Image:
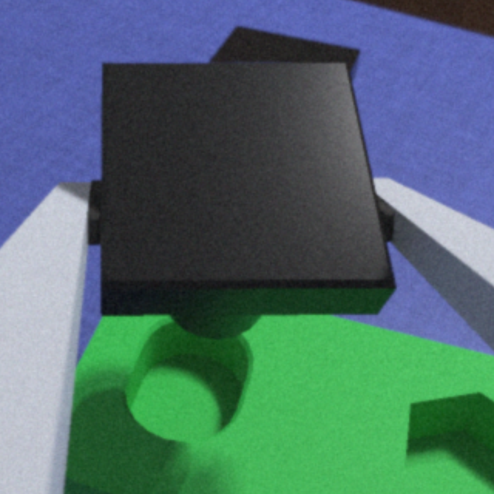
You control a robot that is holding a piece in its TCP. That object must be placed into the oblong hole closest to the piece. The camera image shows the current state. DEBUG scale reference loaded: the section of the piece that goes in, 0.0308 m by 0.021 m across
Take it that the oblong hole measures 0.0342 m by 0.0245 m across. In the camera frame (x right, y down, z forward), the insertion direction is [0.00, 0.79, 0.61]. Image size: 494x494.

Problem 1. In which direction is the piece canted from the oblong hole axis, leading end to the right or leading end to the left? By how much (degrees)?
left, 4°

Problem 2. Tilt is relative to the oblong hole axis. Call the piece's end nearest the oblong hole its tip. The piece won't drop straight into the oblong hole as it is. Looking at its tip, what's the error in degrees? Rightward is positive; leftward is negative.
-4°

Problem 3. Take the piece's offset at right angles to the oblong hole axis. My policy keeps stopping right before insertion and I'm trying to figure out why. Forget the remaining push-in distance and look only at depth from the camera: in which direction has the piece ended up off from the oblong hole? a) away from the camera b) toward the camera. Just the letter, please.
a

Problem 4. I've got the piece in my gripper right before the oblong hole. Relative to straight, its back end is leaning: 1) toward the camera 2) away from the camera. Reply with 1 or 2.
1

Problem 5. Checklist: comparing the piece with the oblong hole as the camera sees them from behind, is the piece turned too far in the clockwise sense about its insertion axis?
No

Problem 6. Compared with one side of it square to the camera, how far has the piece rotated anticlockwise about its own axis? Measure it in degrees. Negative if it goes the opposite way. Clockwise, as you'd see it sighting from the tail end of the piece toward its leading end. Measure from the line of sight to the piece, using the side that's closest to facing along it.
16
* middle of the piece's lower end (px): (211, 265)
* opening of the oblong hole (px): (188, 372)
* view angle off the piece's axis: 27°
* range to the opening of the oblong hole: 17.7 cm
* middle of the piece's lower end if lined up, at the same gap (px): (195, 270)
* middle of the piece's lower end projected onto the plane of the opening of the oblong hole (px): (202, 368)
